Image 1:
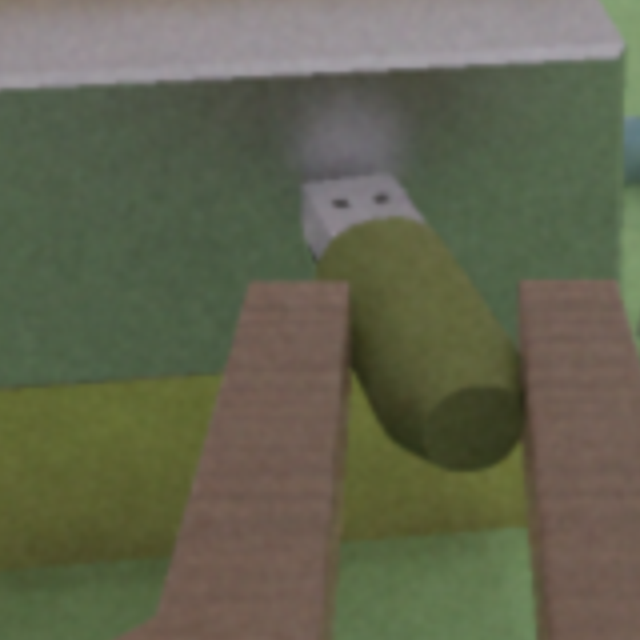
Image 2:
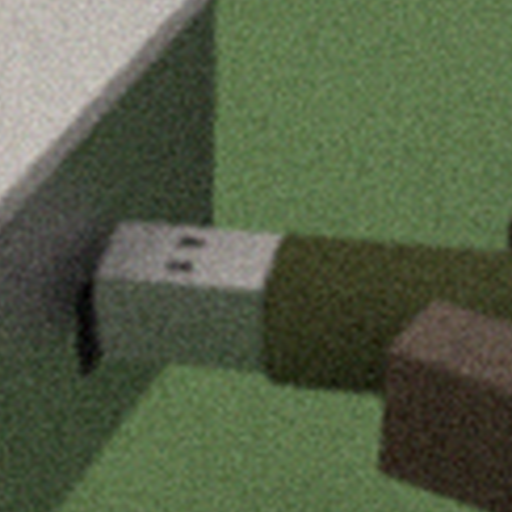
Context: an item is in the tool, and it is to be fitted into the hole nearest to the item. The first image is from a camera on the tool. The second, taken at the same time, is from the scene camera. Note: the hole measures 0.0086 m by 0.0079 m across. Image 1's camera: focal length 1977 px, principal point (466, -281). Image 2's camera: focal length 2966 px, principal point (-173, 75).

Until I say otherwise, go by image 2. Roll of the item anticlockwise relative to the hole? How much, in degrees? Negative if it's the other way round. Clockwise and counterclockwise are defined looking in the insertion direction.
0
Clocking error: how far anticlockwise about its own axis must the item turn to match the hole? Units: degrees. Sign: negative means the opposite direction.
0
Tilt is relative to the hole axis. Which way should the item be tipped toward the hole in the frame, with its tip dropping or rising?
rising
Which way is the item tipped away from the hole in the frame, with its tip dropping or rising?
dropping
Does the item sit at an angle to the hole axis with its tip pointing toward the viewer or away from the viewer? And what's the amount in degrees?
6° toward
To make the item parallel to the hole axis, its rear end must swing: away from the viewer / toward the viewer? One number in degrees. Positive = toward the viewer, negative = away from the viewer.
6
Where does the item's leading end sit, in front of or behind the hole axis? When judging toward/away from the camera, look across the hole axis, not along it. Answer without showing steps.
in front
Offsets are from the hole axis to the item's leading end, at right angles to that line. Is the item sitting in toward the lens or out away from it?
in
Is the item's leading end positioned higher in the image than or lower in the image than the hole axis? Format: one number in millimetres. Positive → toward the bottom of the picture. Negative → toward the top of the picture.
-1.6
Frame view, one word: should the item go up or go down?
down
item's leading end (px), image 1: (346, 216)
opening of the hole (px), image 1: (355, 236)
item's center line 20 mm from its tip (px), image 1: (404, 313)
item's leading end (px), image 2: (107, 292)
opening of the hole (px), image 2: (98, 313)
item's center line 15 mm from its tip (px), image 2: (318, 312)
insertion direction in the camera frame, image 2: [-0.89, -0.17, 0.42]
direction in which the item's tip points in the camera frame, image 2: [-0.95, -0.07, 0.32]
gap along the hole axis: 1.1 mm
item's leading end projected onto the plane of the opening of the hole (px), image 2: (94, 290)
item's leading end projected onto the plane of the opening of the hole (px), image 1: (345, 211)
